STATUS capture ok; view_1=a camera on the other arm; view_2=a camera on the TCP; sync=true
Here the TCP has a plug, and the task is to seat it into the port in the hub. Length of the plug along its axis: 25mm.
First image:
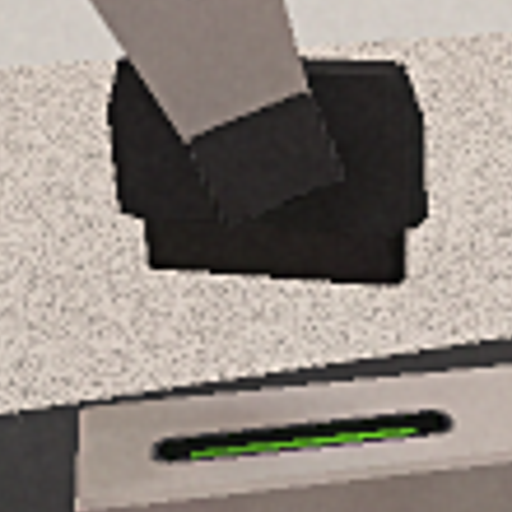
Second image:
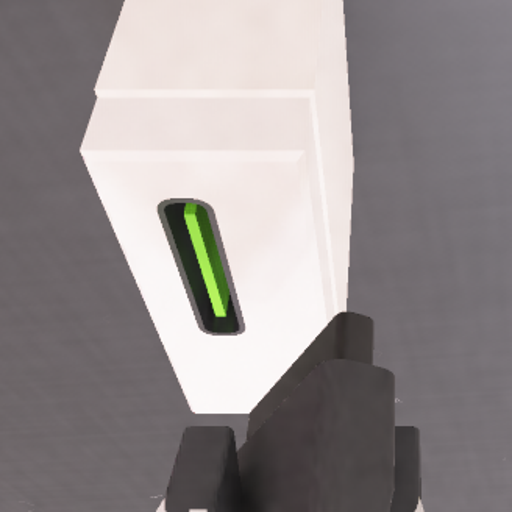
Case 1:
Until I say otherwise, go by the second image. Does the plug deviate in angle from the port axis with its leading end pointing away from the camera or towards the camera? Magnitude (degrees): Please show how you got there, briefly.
If it were straight, the plug would be seen about 63° from end-on
It's seen about 63° from end-on
Its tail end leans 63 - 63 = 0°
Final answer: 0°

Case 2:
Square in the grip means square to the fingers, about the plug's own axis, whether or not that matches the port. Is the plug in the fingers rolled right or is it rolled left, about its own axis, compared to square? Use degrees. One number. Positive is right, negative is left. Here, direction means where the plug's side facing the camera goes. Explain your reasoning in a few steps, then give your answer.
Across its leading end, its midline runs from [288, 366] to [323, 374]
Square in the fingers, that would run from [287, 370] to [325, 370]
So it's rolled about 27° right
Final answer: 27

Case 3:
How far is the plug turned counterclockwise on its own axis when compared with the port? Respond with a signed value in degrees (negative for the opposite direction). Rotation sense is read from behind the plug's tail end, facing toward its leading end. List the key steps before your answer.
Across its leading end, its midline runs from [288, 366] to [323, 374]
Matched to the port, that would run from [287, 370] to [325, 370]
So it's rolled about 27° clockwise
Final answer: -27

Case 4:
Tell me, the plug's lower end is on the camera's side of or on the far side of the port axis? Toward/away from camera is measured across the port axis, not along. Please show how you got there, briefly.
The second image: leading end at [306, 370], port at [205, 274]
The first image: leading end at [277, 272], port at [305, 436]
Let g be the gap along the axis, d the offset away from the second image's camera, and s the offset to the right in the second image
s ≈ 15.1 mm
In the second image it looks 10.3 mm out along the axis: 0.85 g + 0.53 d - 0.04 s = 10.3
In the first image it looks -1.9 mm across the axis (right is positive): 0.99 d + 0.11 s = -1.9
Solving: g = 15.1 mm, d = -3.6 mm
Final answer: Camera's side

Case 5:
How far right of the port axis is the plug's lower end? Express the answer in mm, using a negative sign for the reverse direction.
15.1

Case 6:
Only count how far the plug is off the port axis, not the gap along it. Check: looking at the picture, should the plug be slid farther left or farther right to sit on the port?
Farther left

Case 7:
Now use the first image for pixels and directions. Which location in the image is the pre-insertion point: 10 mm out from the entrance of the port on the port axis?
[299, 356]

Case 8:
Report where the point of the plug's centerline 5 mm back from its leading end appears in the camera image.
[274, 232]

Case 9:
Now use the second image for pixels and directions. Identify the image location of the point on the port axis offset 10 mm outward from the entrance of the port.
[194, 337]

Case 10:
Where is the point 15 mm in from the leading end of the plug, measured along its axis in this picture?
[296, 488]

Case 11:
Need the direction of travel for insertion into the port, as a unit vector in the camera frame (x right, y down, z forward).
[0.00, -0.75, 0.67]

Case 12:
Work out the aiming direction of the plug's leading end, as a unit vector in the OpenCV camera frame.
[0.00, -0.75, 0.67]

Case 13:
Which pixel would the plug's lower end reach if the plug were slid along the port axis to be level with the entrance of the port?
[314, 271]

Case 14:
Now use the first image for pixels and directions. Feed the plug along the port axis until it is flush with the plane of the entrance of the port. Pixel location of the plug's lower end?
[286, 386]
